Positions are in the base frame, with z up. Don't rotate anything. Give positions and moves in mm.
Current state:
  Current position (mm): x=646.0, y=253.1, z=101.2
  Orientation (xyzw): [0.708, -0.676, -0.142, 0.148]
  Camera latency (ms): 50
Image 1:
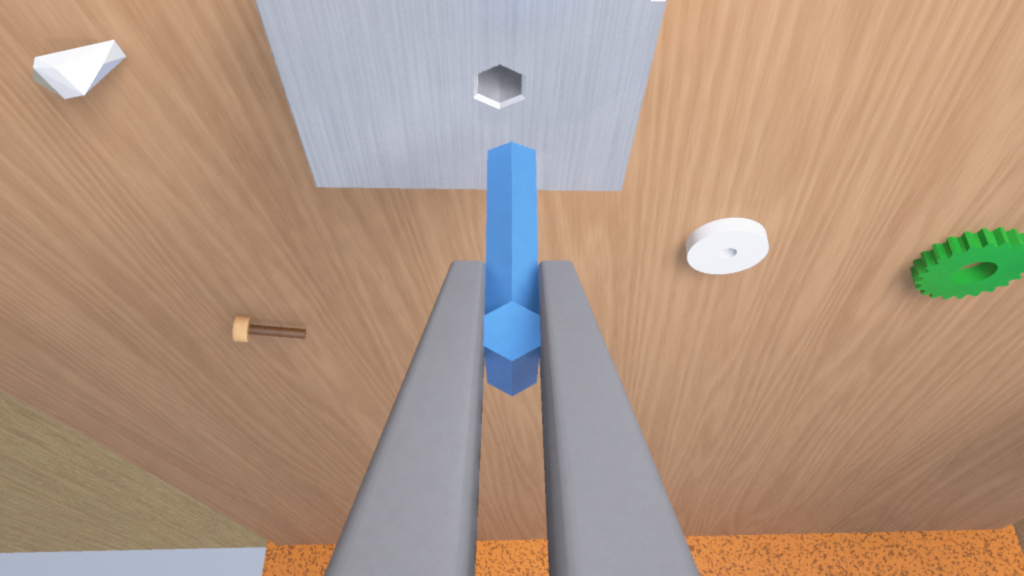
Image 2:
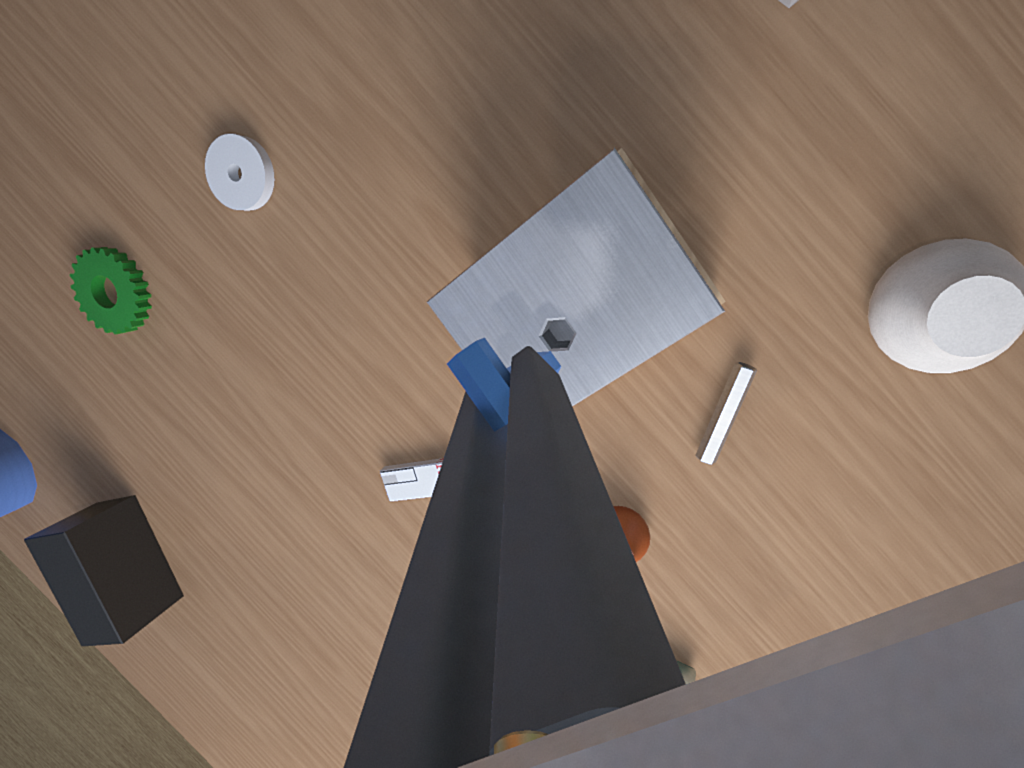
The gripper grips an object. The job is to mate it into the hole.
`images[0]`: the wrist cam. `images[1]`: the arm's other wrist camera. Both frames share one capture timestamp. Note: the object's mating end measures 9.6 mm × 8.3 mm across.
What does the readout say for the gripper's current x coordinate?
646.0
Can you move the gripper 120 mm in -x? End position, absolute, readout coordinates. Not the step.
x=526.0, y=253.1, z=101.2
